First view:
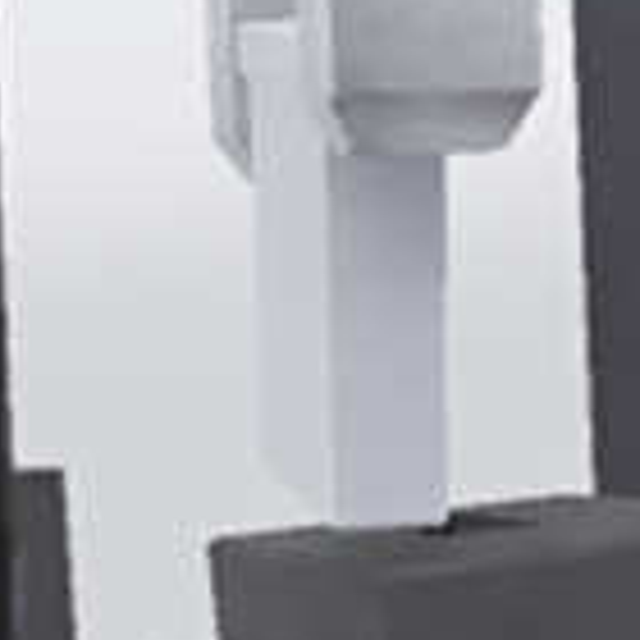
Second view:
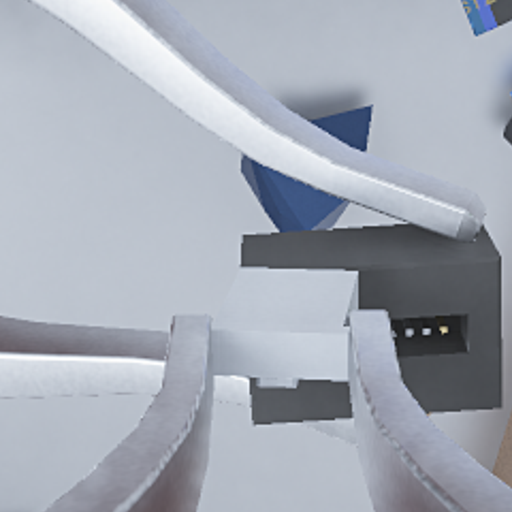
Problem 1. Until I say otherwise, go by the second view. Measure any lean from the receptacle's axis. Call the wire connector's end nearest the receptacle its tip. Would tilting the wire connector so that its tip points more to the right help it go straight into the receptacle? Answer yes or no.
no
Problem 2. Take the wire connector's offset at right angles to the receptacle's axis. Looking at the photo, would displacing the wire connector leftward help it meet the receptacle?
No
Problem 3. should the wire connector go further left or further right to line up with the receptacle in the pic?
further right
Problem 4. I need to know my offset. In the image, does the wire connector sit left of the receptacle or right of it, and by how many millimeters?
Left of it, 11.2 mm
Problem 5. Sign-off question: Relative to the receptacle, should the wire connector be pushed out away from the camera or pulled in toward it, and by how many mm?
Out away from the camera, 9.3 mm
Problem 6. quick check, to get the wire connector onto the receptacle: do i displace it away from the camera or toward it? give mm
away from the camera, 9.3 mm
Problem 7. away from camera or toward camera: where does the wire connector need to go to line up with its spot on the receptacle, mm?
away from camera, 9.3 mm
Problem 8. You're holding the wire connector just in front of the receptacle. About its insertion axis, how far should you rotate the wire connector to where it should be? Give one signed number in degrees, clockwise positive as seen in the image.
-3°
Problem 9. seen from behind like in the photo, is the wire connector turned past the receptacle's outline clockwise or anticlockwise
clockwise
